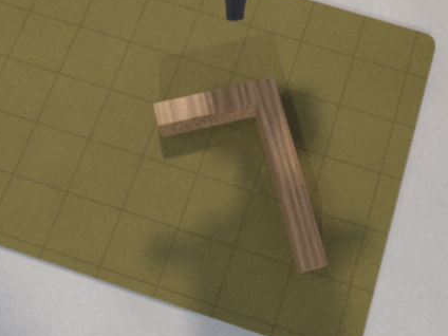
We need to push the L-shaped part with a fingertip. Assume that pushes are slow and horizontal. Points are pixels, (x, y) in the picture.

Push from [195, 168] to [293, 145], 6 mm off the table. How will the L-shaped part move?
It slides along with almost no turn.
